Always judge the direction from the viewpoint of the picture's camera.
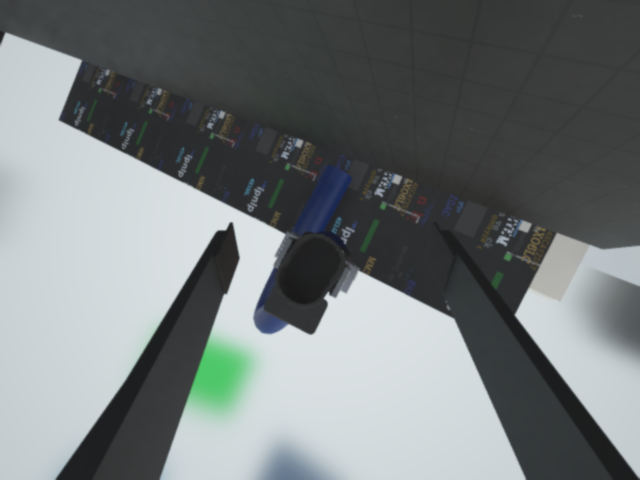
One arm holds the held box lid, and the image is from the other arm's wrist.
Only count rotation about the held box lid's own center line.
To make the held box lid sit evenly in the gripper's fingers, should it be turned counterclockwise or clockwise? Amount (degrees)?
counterclockwise, 8 deg
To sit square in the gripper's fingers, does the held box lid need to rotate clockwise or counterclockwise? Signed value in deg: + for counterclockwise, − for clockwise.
+8
